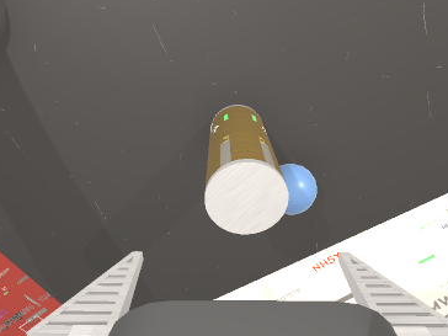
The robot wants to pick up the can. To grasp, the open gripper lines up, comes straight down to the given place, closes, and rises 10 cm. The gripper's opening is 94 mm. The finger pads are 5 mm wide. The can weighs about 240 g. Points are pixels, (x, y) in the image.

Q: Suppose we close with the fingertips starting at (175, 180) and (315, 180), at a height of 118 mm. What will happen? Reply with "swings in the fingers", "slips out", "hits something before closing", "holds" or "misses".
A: holds
